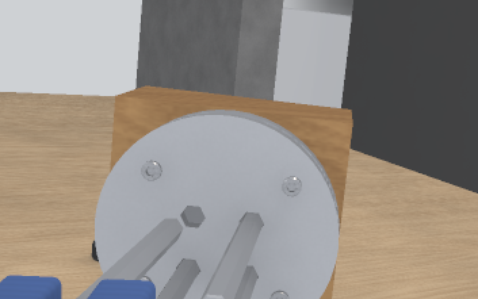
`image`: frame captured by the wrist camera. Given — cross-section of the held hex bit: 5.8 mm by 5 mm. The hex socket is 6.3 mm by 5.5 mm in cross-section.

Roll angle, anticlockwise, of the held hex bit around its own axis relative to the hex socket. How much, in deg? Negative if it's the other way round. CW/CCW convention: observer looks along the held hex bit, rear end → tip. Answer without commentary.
9
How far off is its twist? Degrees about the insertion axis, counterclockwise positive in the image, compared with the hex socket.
+9
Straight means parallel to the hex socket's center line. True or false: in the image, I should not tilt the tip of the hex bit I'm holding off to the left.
False
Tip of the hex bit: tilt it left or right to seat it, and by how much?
Left by 3°
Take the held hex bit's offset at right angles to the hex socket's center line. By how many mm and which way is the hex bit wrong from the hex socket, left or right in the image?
2.8 mm left
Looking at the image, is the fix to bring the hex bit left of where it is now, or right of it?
The fix is to bring it right.
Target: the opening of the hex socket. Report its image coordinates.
[192, 216]
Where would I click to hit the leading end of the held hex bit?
[171, 228]
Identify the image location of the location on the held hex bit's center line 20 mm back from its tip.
[145, 254]
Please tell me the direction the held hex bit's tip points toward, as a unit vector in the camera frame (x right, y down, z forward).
[0.04, -0.16, 0.99]
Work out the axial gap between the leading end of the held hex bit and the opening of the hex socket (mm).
11.0
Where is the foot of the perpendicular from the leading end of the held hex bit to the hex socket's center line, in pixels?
[183, 228]
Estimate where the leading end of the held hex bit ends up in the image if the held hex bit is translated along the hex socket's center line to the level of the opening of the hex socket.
[181, 216]
